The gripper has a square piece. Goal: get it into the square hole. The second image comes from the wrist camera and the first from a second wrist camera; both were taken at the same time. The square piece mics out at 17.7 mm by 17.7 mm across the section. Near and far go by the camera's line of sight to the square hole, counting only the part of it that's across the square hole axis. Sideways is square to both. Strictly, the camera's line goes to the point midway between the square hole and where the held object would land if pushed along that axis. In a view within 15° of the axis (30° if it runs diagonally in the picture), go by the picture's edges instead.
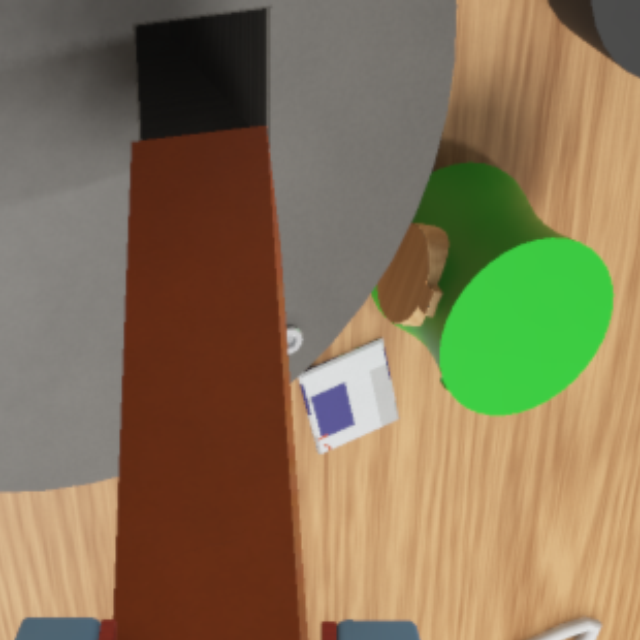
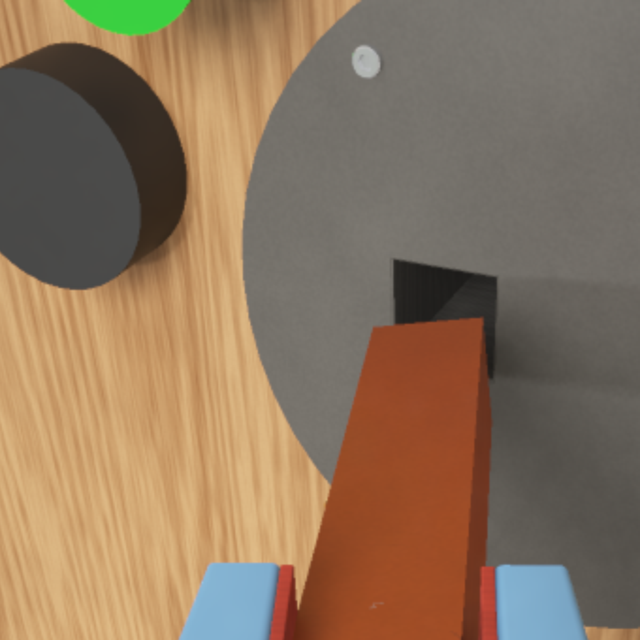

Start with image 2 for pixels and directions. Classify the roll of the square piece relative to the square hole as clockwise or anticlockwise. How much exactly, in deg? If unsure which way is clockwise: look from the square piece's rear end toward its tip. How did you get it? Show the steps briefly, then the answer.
Across its tip, its midline runs from [386, 376] to [481, 368]
Matched to the square hole, that would run from [386, 370] to [481, 375]
So it's rolled about 8° anticlockwise
=> 8 deg anticlockwise

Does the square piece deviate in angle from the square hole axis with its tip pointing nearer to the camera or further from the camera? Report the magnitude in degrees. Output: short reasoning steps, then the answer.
Tip at [433, 372]
50 mm back along its center line: [414, 509]
If it were straight, that would be at [298, 531]
The difference has a component of 78.9 px nearer to the camera
At about 5.55 px/mm, that's 78.9 / 5.55 = 14.2 mm
Its rear end leans asin(14.2 / 50) = 16° that way, so its tip points further from the camera
=> 16 deg further

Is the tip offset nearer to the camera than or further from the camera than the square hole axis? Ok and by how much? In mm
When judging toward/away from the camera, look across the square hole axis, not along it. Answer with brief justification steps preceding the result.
Image 2: tip at [433, 372], square hole at [443, 321]
Image 1: tip at [208, 190], square hole at [204, 89]
Let g be the gap along the axis, d the offset away from image 2's camera, and s the offset to the right in image 2
s ≈ 4.5 mm
In image 2 it looks 7.0 mm out along the axis: 0.54 g + 0.84 d - 0.01 s = 7.0
In image 1 it looks -8.3 mm across the axis (right is positive): 0.97 d - 0.26 s = -8.3
Solving: g = 24.5 mm, d = -7.4 mm
=> 7.4 mm nearer

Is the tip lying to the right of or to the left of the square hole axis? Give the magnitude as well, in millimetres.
4.5 mm right

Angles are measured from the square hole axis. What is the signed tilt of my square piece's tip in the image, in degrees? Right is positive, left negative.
-11°

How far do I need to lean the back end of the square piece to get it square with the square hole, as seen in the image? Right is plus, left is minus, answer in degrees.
-11°
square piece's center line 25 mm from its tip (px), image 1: [210, 303]
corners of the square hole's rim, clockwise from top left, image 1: [135, 26], [267, 9], [267, 145], [143, 165]
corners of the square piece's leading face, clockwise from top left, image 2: [380, 330], [477, 322], [485, 413], [392, 420]
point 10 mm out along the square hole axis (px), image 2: [421, 345]
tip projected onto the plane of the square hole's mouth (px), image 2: [485, 312]
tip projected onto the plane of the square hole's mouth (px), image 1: [152, 119]
